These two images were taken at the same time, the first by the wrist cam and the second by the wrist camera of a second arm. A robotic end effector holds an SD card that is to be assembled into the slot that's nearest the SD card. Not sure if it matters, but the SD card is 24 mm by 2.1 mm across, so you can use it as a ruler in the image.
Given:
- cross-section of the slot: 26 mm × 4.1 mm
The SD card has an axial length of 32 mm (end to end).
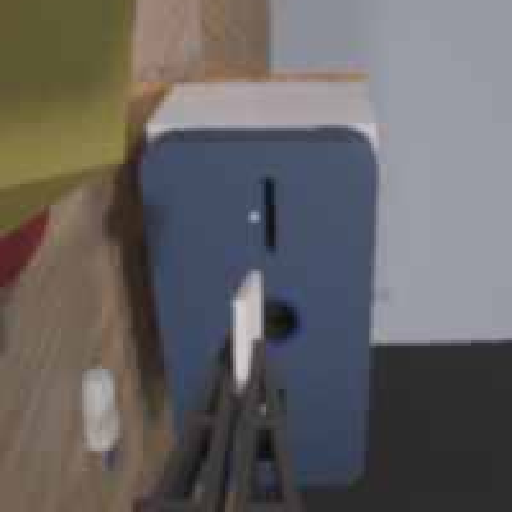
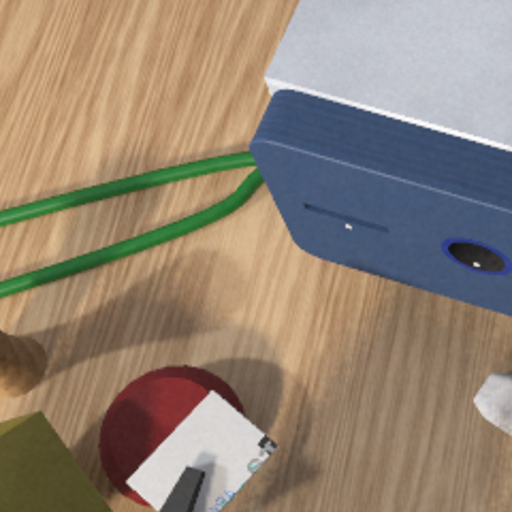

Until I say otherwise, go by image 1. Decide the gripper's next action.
Tilt the SD card's tail end 3° right and 21° farther from the camera, pivoting on its leading end. Shift the SD card 4 mm farther from the camera. Then push it straight in.

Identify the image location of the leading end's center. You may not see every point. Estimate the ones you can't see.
(256, 324)

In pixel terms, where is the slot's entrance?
(269, 216)

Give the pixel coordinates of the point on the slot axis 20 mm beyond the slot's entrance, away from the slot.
(266, 247)

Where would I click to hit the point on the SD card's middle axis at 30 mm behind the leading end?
(241, 363)

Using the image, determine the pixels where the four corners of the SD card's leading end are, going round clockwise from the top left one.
(250, 271), (260, 271), (261, 374), (252, 374)

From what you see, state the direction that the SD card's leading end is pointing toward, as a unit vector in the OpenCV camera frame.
[0.01, -0.07, 1.00]

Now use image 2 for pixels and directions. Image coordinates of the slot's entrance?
(346, 218)

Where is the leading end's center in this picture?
(246, 418)

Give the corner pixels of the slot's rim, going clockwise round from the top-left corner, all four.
(303, 202), (388, 227), (389, 234), (306, 209)

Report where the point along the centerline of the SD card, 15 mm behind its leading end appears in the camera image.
(206, 461)

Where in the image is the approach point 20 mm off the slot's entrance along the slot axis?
(321, 279)

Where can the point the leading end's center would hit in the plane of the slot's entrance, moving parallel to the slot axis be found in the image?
(332, 213)

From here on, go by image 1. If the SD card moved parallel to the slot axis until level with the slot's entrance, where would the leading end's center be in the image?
(269, 203)

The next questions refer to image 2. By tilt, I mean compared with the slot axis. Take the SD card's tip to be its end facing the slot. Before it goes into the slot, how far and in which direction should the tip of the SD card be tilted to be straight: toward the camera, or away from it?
8° away from the camera

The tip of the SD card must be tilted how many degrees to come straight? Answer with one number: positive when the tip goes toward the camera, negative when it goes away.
-8°
